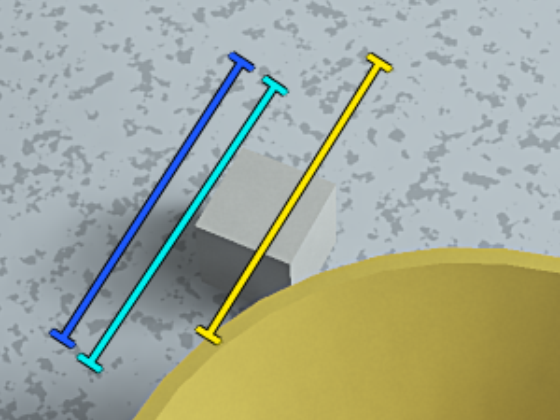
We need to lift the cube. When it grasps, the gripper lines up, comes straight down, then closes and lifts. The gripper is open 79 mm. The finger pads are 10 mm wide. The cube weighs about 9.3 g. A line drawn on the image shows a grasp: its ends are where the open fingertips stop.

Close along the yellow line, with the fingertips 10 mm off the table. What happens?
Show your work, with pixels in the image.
Open fingertips: (208, 335) and (379, 62)
Way in: clear.
The fingers overlap it by 12 mm from their tips.
Width at the pads: 21 mm
Once gripped, the pads press on it head-on.
Weight: about 9.3 g
Center of mass: (267, 233), 1 mm horizontally from the middle of where it's gripped
The pads can hold that.
Answer: It's held firmly, and lifts cleanly.
